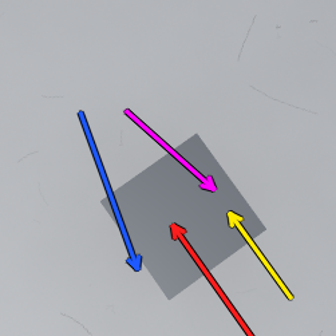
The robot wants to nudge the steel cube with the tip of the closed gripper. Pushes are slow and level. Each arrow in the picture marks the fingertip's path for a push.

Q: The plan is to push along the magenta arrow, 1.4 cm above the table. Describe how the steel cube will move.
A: It slides, and turns clockwise by about 40° (seen from above).
